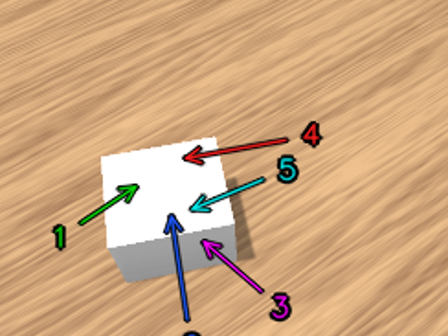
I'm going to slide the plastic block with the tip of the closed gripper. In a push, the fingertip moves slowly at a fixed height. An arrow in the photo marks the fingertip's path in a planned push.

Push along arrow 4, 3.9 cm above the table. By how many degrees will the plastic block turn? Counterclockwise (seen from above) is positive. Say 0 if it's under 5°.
21
